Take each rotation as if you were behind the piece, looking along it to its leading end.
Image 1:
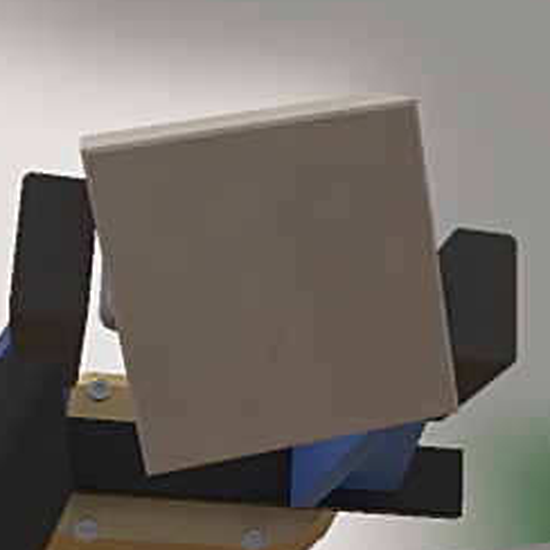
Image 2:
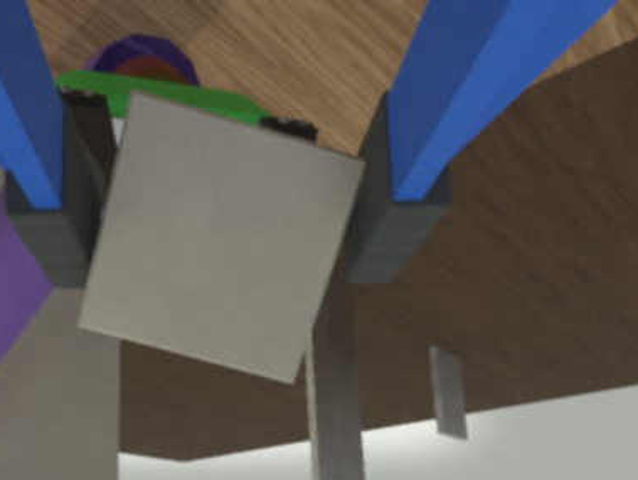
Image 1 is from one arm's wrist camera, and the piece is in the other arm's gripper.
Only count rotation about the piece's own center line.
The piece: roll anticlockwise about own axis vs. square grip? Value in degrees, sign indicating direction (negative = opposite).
-17
